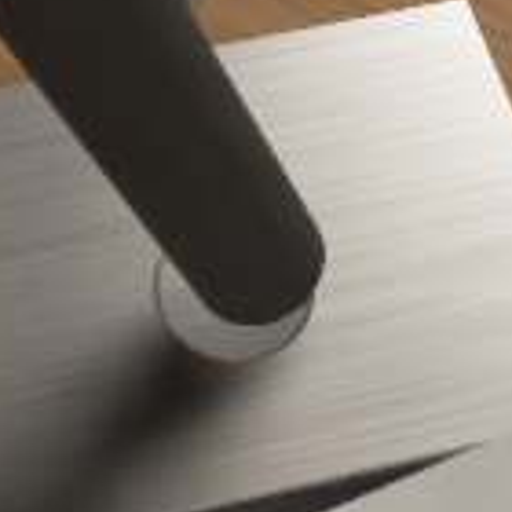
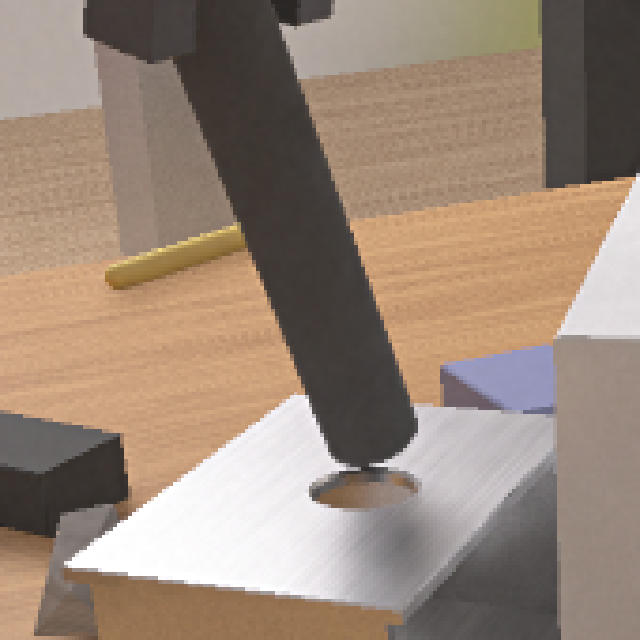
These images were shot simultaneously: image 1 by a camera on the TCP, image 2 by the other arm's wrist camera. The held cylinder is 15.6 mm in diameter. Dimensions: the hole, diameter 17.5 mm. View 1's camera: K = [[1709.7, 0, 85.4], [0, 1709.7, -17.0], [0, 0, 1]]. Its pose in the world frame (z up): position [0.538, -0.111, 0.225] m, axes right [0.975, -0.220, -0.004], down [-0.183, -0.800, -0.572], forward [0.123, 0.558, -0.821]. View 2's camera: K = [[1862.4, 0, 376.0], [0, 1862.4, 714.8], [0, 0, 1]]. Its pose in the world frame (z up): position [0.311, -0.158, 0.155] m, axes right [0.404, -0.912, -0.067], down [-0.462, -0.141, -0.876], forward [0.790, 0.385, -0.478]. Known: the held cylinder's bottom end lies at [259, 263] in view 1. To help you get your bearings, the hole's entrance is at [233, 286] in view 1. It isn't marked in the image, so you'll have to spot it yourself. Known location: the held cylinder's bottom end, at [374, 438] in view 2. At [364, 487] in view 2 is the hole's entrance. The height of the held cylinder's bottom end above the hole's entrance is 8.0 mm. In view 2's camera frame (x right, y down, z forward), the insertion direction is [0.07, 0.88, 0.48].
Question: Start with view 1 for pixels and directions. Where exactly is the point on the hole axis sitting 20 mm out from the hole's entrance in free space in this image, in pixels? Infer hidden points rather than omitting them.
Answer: [246, 207]
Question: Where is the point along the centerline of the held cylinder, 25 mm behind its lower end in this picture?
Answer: [190, 160]
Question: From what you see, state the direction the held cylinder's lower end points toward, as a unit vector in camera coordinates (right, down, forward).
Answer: [0.36, 0.55, 0.76]
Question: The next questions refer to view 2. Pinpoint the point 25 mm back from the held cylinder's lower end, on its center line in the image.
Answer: [327, 314]
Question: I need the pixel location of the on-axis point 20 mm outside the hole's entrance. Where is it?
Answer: [355, 372]
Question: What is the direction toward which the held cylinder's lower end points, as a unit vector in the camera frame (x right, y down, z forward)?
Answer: [0.29, 0.67, 0.68]
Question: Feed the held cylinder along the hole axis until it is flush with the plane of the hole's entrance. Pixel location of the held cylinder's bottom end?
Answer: [377, 484]
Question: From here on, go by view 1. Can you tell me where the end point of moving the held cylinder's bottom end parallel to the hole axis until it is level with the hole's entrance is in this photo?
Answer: [254, 293]
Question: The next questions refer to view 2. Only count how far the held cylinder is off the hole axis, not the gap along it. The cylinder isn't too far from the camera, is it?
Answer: Yes, it is.
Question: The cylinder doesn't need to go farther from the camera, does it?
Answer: No, it doesn't.
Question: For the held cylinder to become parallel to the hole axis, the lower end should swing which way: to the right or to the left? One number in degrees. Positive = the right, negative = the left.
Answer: -14
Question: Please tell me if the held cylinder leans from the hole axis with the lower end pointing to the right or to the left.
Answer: right
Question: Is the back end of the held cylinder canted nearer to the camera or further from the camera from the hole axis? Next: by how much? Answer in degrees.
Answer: nearer, 16°
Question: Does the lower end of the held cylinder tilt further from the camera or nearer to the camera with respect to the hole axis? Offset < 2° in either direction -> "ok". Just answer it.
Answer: further
